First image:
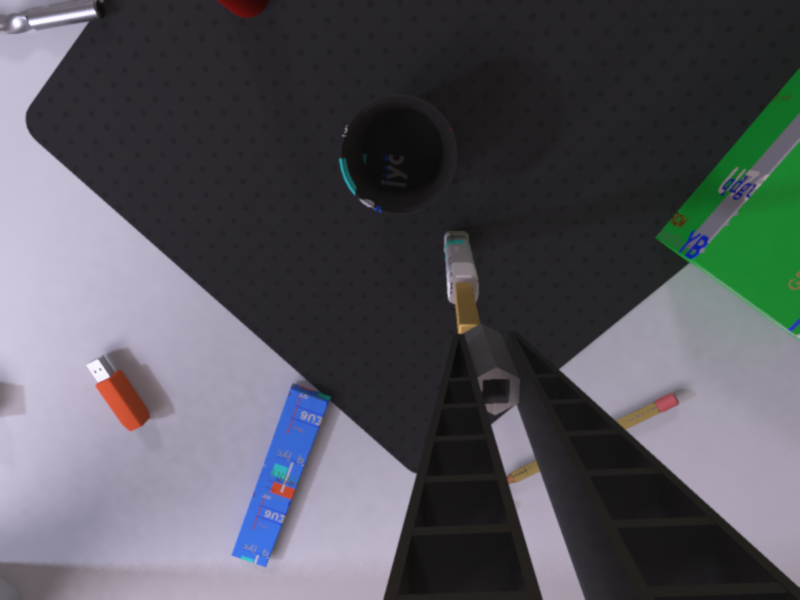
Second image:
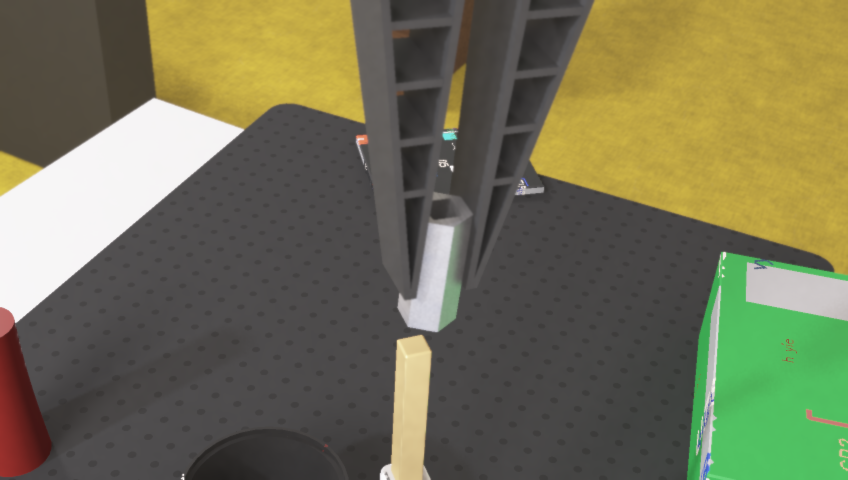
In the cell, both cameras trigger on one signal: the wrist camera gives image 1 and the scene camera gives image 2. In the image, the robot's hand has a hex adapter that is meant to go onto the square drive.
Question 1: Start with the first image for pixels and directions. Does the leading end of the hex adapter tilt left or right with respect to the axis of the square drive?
Left

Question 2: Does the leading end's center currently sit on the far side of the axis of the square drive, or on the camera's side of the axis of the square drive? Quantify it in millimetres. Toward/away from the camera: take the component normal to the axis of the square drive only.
0.0 mm
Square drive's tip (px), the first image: (469, 334)
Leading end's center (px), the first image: (480, 343)
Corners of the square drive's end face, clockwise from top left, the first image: (461, 326), (479, 326), (478, 343), (460, 343)
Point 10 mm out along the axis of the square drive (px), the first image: (471, 347)
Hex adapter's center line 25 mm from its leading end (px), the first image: (493, 384)
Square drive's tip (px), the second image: (414, 345)
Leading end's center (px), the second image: (426, 314)
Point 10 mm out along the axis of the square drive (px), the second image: (416, 311)
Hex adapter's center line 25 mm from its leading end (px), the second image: (439, 223)
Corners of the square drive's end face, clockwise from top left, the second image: (399, 339), (421, 334), (430, 350), (407, 355)
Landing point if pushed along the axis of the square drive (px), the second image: (424, 341)
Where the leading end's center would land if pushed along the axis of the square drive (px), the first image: (478, 333)

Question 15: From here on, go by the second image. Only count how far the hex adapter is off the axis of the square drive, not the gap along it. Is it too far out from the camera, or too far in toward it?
Too far out from the camera, 1.5 mm.
